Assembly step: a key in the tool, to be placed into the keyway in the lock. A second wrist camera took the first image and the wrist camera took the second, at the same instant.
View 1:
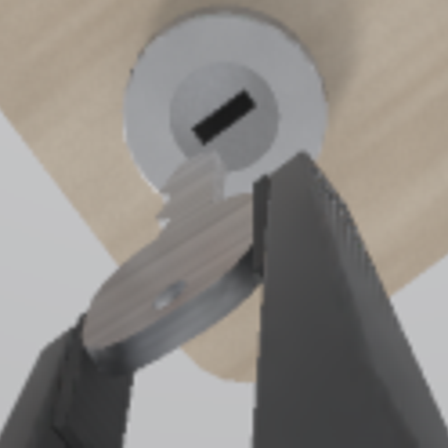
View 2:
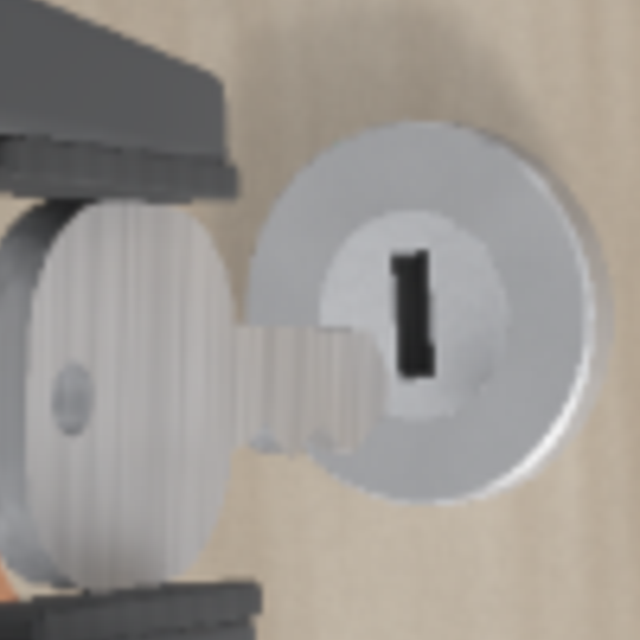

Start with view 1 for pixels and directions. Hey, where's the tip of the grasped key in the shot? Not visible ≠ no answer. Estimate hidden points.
x=193, y=167
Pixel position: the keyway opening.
x=224, y=117
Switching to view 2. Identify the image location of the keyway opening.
x=413, y=315
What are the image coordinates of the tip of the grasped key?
x=373, y=390
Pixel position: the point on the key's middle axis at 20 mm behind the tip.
x=219, y=393
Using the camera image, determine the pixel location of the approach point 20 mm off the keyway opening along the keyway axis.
x=271, y=322
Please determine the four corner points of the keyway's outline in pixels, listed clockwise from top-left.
x=390, y=252, x=428, y=250, x=436, y=378, x=399, y=379
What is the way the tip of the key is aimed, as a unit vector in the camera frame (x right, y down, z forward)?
[0.31, -0.12, 0.94]
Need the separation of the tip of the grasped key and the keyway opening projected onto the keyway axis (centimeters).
0.8
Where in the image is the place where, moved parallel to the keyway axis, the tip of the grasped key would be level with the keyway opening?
x=425, y=385
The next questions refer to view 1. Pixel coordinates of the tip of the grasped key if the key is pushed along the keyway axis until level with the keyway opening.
x=197, y=143
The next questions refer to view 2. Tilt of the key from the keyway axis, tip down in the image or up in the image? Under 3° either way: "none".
none
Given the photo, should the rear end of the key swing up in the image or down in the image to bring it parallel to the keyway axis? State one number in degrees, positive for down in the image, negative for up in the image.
2
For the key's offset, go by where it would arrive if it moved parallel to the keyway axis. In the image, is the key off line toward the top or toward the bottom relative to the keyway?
Toward the bottom
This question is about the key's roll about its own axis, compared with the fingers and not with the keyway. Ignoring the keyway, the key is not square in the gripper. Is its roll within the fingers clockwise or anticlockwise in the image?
Clockwise
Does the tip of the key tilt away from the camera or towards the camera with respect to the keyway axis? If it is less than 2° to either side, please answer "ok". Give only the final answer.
ok
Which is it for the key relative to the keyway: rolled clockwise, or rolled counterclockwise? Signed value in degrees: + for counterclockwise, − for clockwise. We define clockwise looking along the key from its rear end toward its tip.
-6
